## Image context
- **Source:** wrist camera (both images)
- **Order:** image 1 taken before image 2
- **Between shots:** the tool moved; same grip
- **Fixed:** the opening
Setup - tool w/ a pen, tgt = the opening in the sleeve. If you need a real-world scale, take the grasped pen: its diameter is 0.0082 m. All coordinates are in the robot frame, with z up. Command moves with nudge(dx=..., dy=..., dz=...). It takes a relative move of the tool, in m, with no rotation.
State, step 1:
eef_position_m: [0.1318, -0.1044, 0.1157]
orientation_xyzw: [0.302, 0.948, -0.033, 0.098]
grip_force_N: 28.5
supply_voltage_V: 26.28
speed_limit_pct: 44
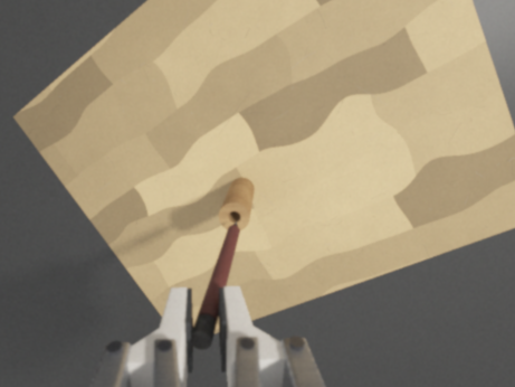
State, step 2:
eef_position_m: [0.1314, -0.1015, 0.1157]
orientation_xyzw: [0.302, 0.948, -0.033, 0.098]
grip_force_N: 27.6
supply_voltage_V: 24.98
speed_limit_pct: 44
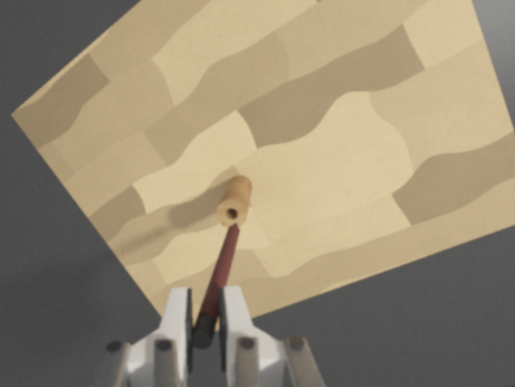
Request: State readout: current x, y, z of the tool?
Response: [0.1314, -0.1015, 0.1157]
